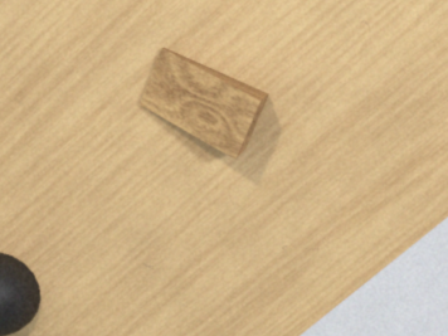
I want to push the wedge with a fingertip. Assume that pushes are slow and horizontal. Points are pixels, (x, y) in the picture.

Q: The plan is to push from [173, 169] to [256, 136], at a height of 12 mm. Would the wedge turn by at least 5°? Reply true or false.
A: true

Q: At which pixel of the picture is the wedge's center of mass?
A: [214, 106]

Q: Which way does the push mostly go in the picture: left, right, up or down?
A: right
